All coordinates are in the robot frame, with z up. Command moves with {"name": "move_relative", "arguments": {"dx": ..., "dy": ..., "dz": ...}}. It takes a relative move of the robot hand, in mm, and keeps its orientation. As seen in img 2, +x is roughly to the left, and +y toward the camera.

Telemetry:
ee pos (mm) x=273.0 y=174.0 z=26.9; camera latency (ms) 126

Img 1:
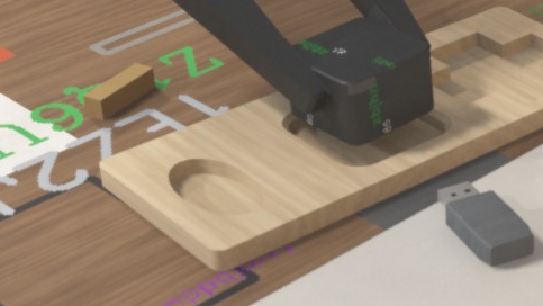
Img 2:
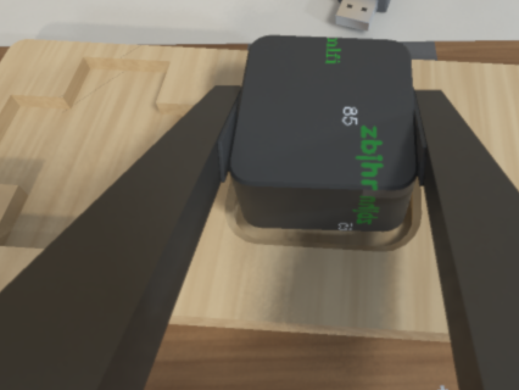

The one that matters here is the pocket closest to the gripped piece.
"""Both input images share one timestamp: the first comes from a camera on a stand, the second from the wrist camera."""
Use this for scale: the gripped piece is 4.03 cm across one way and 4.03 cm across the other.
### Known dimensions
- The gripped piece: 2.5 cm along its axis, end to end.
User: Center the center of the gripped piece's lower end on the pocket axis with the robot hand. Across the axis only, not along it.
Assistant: {"name": "move_relative", "arguments": {"dx": -0.1, "dy": -2.2, "dz": 0.0}}
